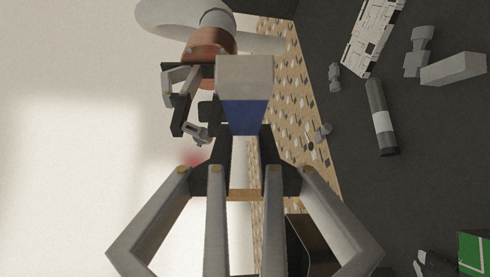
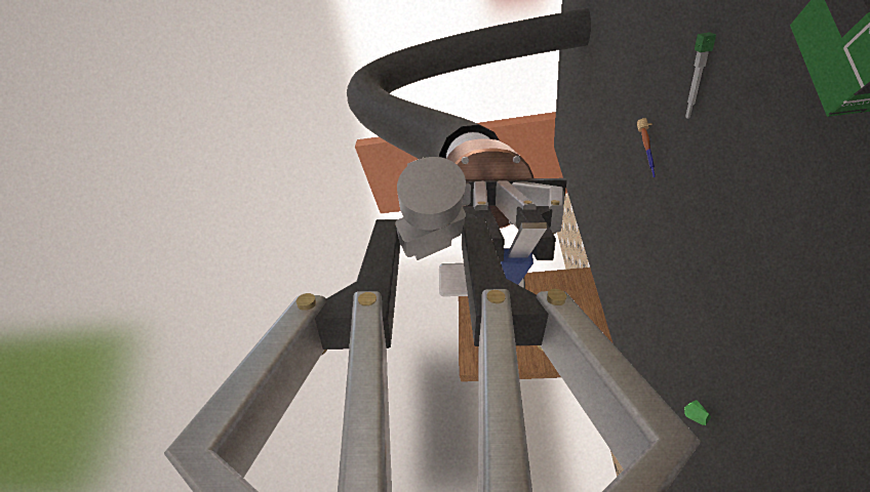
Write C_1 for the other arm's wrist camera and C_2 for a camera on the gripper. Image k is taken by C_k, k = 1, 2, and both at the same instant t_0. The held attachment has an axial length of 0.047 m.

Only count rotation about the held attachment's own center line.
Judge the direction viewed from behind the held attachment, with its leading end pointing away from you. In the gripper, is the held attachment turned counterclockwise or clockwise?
counterclockwise
